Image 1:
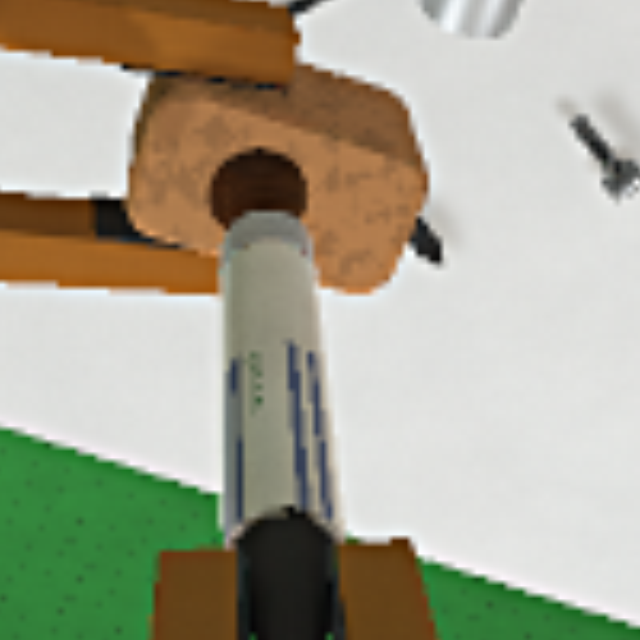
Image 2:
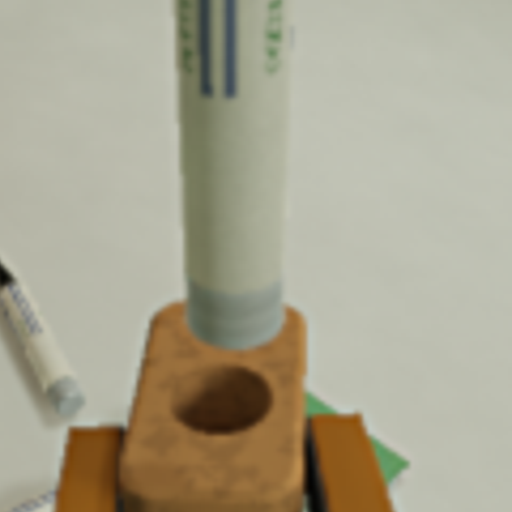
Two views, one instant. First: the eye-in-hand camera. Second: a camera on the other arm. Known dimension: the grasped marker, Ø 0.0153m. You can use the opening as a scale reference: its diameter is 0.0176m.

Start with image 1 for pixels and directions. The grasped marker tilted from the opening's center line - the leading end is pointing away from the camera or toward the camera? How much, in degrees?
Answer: toward, 1 degree

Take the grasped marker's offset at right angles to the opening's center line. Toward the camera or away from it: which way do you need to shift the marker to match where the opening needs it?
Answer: Toward

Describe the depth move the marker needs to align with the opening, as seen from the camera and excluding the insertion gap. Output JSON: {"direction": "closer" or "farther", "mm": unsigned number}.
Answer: {"direction": "closer", "mm": 3.1}

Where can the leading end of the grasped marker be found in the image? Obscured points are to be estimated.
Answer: (266, 248)

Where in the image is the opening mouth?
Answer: (258, 195)

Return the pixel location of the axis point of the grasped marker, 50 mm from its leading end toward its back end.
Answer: (276, 417)

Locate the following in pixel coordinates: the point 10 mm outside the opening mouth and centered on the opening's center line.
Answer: (260, 220)

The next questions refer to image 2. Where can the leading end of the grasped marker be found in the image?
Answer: (234, 323)

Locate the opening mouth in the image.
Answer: (220, 398)

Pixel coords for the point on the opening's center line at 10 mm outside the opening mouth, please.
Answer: (218, 352)

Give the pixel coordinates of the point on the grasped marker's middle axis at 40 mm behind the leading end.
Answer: (234, 89)

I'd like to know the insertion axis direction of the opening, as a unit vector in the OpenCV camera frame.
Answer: [0.08, 0.77, 0.64]

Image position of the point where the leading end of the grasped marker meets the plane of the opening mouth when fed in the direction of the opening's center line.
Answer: (236, 390)

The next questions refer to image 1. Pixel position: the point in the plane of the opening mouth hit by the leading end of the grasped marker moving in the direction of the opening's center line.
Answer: (263, 211)

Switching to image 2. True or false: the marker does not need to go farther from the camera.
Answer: True
